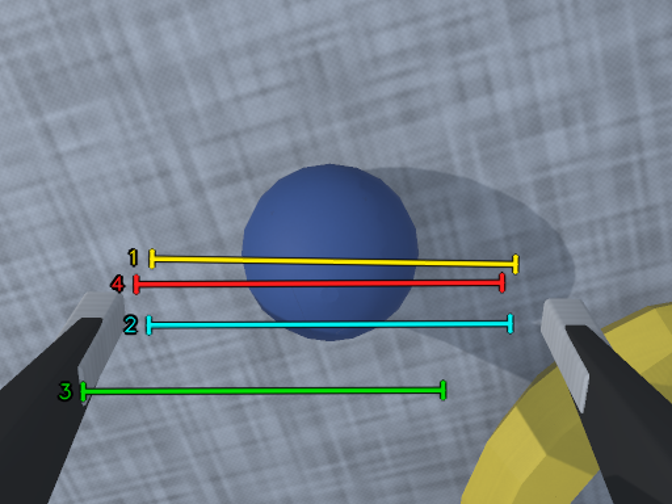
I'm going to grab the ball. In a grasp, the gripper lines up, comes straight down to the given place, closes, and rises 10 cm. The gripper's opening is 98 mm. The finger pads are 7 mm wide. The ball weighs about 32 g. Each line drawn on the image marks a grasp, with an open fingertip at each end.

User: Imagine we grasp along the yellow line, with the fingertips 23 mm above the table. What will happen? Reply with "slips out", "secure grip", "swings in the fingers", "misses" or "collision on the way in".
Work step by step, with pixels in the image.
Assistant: Open fingertips: (152, 258) and (515, 264)
Way in: clear.
The fingers overlap it by 24 mm from their tips.
Width at the pads: 46 mm
Once gripped, the pads press on it head-on.
Weight: about 32 g
Center of mass: (330, 251), 3 mm horizontally from the middle of where it's gripped
The pads can hold that.
Answer: secure grip
